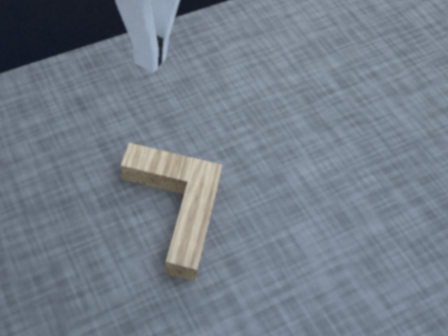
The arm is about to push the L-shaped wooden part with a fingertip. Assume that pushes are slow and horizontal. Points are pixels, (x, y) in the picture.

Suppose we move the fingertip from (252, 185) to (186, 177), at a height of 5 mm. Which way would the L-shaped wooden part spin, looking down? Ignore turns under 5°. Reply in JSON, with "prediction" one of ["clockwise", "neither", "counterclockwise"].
{"prediction": "counterclockwise"}
